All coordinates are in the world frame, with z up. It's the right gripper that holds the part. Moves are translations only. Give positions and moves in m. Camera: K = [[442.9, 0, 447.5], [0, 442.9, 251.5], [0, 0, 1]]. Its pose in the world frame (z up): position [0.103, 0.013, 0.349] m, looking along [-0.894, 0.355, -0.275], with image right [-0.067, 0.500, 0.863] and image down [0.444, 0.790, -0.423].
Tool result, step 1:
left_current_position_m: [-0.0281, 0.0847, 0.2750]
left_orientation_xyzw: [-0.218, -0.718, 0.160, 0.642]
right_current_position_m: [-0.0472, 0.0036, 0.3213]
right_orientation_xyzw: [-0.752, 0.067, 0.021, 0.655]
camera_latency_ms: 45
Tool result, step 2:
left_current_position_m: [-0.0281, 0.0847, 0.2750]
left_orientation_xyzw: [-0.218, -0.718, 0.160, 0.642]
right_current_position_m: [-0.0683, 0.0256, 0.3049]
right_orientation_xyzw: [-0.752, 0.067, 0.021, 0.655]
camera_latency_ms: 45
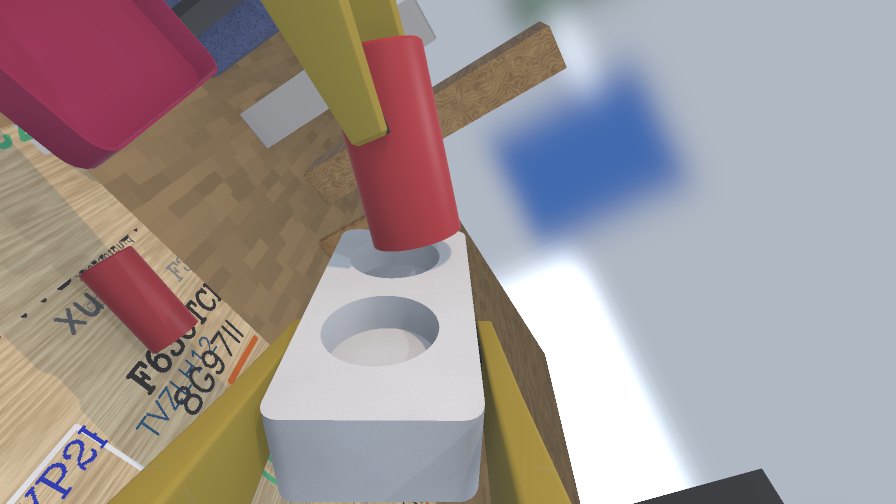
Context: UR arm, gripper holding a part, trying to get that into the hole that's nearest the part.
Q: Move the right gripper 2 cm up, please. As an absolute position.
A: [-0.0683, 0.0256, 0.3249]
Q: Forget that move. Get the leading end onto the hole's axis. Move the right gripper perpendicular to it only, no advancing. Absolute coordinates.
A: [-0.0658, 0.0209, 0.2973]
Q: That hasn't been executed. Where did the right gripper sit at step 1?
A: [-0.0472, 0.0036, 0.3213]
